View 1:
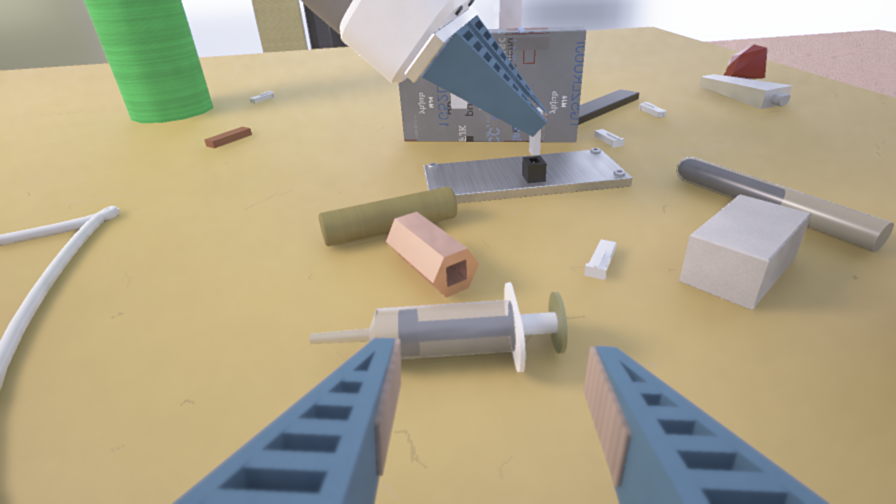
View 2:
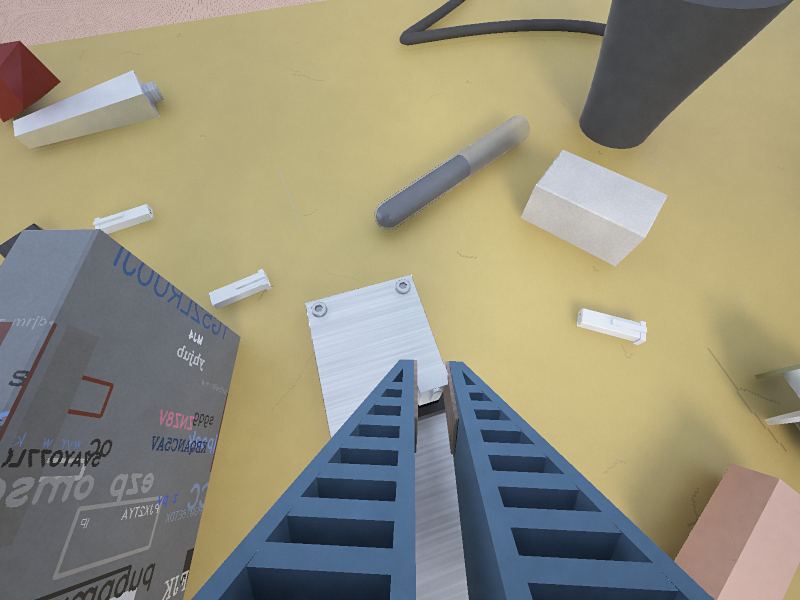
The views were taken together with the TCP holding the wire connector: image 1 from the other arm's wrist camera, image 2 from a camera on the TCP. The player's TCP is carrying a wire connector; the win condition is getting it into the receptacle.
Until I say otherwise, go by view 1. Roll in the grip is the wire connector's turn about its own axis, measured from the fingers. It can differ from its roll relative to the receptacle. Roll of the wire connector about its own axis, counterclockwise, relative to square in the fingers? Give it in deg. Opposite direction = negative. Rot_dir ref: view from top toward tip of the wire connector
19
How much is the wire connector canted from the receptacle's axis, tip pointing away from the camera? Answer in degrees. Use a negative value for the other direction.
0
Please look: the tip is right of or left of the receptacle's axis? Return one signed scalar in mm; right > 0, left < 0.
0
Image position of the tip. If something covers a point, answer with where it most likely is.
(534, 153)
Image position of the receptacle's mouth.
(534, 160)
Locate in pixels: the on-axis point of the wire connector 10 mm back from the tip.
(535, 136)
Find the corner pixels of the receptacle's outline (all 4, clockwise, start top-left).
(528, 158), (537, 157), (540, 162), (531, 163)
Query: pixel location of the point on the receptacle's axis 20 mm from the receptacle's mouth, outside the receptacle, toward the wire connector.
(535, 125)
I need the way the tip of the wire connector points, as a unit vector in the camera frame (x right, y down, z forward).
[0.05, 0.85, 0.53]
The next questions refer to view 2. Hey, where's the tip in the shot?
(426, 395)
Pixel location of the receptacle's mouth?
(426, 397)
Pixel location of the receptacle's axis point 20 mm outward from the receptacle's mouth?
(430, 385)
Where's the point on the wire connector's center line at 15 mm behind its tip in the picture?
(430, 386)
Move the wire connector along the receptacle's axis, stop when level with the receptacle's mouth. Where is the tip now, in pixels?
(426, 398)
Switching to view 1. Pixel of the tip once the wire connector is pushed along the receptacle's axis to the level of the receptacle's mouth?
(534, 160)
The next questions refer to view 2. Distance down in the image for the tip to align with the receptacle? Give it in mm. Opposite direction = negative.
0
